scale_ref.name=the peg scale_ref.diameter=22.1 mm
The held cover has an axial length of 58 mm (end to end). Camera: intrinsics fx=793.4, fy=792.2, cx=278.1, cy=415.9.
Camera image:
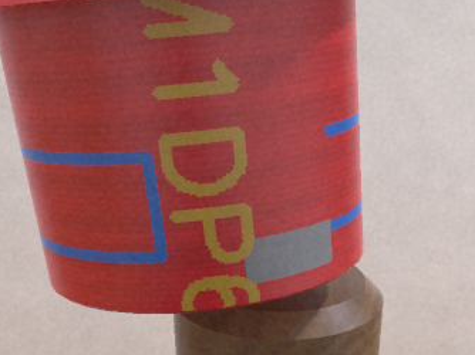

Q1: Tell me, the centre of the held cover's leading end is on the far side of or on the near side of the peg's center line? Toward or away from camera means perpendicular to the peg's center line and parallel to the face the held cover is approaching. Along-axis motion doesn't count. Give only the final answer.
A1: near side

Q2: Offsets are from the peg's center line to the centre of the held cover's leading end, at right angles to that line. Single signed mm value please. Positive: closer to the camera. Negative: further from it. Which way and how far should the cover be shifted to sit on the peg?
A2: -2
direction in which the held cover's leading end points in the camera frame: [0.08, 0.88, 0.46]
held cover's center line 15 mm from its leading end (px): (188, 100)
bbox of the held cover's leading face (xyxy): [52, 220, 363, 315]
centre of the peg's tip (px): (278, 277)

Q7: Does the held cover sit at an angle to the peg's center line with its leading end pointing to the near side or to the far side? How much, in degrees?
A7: 3.7° to the near side
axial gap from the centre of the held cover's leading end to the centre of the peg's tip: 3 mm
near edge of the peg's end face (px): (282, 311)

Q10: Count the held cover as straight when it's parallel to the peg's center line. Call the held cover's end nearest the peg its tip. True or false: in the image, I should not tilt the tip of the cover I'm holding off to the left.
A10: False
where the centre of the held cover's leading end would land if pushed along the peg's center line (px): (209, 283)
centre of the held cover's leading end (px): (208, 260)

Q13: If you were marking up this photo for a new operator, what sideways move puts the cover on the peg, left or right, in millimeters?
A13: Right, 7 mm
